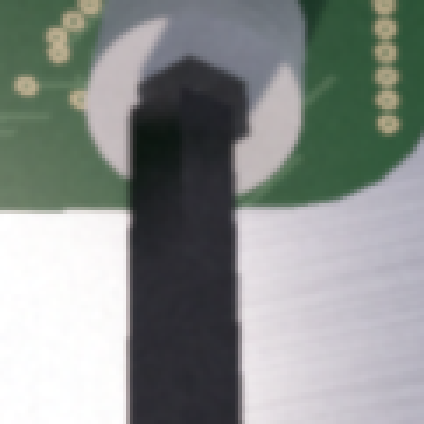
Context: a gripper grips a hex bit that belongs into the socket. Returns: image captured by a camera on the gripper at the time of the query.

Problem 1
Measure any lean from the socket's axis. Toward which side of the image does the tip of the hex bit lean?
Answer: Left
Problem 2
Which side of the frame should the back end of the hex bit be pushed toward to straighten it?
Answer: Left
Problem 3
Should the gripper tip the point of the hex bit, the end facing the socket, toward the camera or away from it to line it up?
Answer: Away from it
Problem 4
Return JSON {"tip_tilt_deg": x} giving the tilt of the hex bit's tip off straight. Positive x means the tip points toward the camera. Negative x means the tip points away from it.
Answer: {"tip_tilt_deg": 10.2}
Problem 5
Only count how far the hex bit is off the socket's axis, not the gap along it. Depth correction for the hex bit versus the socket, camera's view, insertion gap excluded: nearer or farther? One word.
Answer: nearer
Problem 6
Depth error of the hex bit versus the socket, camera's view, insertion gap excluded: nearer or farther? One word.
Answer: farther
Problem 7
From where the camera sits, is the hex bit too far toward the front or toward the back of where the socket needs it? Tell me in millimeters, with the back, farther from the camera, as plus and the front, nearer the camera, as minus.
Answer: +0.9 mm
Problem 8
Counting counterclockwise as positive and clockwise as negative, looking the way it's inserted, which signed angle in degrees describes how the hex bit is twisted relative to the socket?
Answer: -3.8°
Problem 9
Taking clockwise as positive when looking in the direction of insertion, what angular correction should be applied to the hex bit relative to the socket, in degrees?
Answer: -3.8°
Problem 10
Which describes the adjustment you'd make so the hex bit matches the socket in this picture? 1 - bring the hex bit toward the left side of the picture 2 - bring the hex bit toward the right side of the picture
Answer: 2
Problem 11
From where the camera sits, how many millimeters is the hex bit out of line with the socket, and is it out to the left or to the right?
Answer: 0.7 mm, to the left
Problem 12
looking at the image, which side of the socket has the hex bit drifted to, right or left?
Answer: left
